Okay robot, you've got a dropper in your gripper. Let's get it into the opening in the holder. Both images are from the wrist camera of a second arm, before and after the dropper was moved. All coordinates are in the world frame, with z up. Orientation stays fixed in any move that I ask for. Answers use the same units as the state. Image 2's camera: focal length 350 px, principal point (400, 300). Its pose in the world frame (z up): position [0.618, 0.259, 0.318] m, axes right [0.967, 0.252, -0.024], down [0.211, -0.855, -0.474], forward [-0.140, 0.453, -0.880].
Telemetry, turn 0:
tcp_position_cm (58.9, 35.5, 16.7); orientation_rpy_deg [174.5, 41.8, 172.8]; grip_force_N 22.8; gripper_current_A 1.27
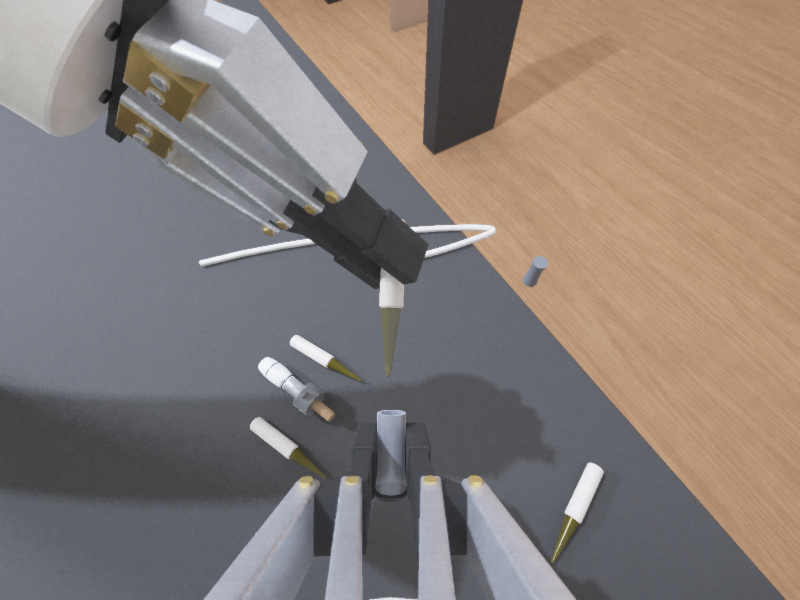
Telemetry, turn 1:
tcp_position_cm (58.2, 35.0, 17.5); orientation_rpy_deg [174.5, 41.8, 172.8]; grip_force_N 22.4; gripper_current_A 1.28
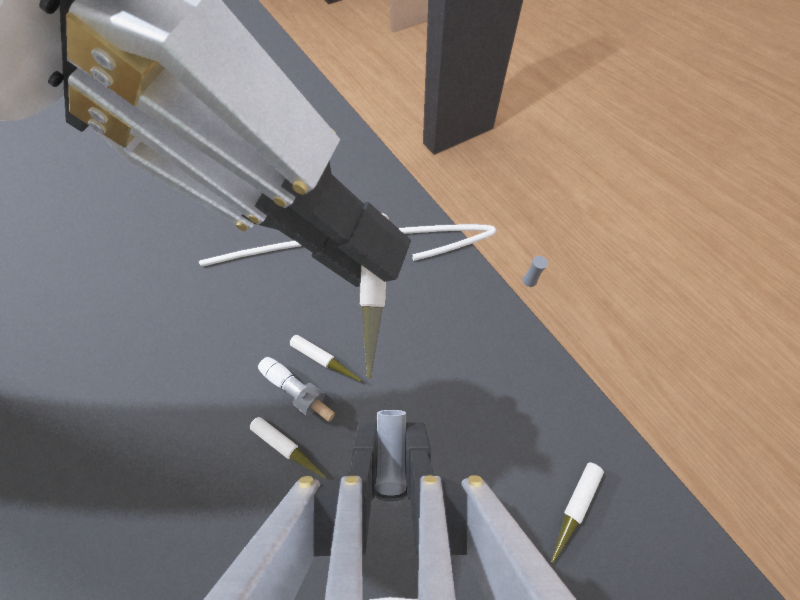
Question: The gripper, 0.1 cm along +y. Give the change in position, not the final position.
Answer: (0.0, 0.1, 0.0)
